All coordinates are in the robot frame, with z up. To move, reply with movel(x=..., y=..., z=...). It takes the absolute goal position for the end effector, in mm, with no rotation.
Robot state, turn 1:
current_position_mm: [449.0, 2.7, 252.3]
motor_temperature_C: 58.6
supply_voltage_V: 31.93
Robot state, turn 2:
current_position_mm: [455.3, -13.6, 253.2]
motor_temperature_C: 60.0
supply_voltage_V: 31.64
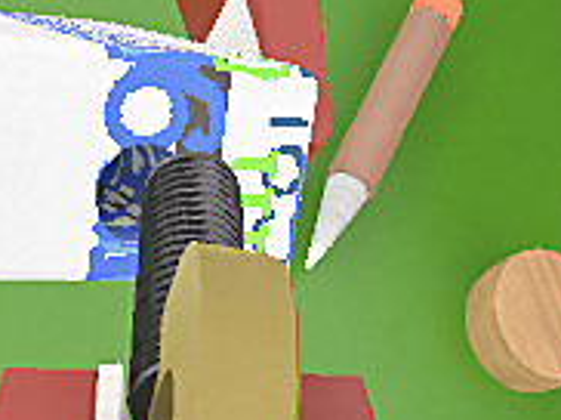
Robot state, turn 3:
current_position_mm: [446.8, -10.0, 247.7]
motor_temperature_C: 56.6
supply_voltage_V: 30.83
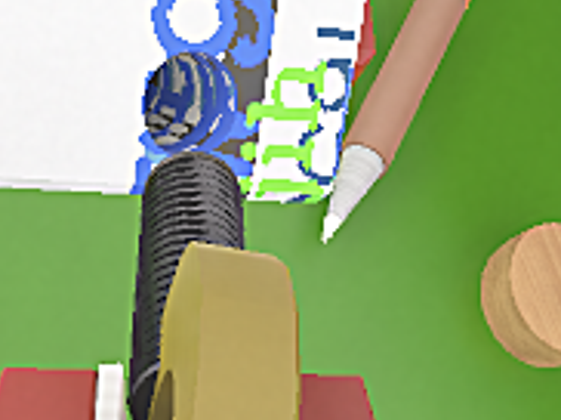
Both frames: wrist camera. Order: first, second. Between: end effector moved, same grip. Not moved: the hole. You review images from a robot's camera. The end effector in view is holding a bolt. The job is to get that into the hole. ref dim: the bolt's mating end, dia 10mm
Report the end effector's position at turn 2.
[455.3, -13.6, 253.2]
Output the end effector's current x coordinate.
446.8
